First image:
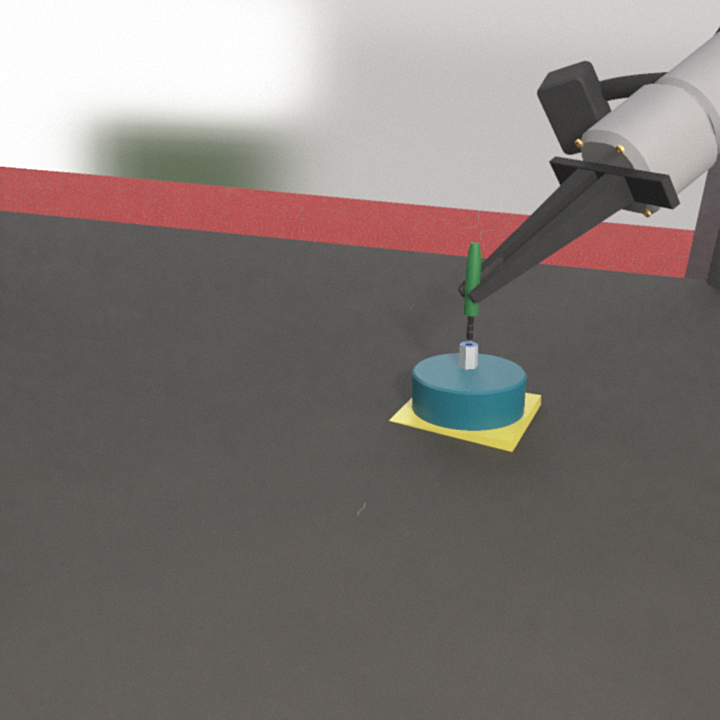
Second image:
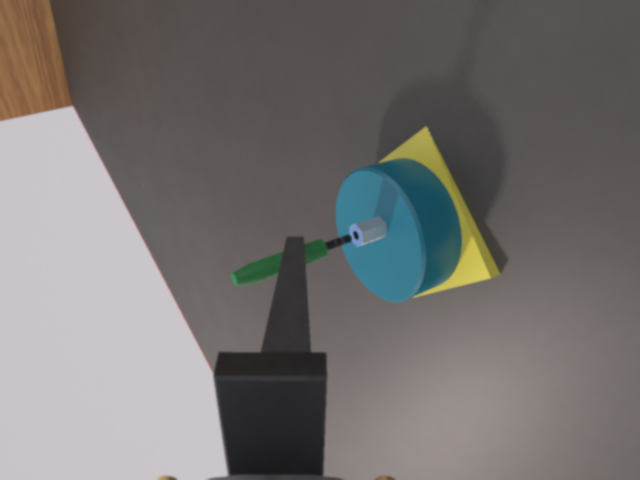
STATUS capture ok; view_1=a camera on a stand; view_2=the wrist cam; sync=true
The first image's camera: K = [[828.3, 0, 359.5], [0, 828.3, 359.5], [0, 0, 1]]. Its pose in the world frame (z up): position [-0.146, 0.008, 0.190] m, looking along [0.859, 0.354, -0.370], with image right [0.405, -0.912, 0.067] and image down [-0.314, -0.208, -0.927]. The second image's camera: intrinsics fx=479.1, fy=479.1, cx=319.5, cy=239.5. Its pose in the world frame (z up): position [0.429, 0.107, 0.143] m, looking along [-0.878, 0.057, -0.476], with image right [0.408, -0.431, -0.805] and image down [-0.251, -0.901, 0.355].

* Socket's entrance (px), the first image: [468, 344]
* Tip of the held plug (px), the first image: [469, 339]
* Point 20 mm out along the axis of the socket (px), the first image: [470, 308]
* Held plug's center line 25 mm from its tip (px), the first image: [472, 294]
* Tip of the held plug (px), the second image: [350, 237]
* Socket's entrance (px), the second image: [356, 235]
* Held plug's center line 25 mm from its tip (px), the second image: [298, 256]
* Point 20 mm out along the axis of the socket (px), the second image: [315, 249]
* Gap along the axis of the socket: 3.0 mm
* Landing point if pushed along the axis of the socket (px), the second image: [356, 235]
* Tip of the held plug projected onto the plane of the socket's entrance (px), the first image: [469, 344]
